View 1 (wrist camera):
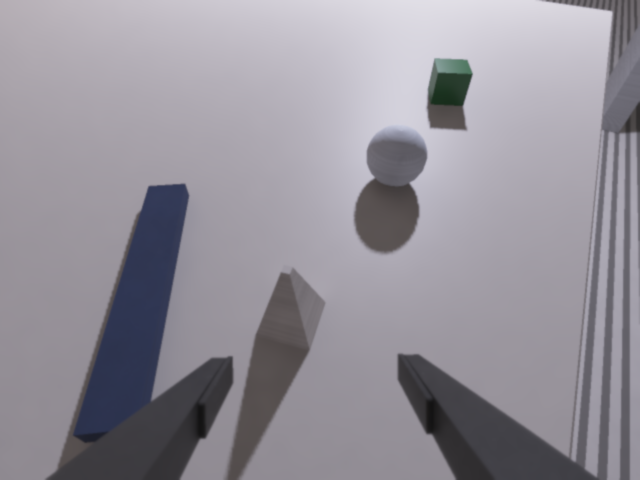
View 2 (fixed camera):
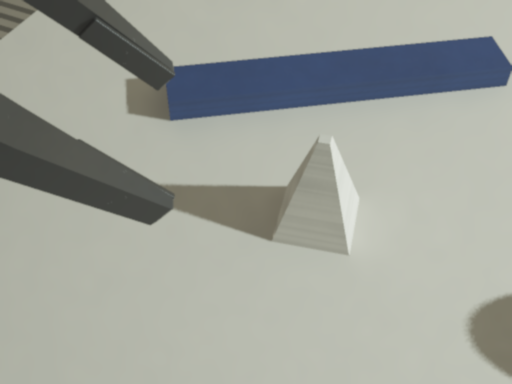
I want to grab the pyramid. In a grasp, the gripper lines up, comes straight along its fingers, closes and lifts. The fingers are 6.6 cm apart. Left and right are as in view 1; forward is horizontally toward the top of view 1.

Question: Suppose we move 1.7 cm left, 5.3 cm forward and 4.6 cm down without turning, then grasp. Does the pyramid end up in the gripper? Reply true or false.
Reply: false
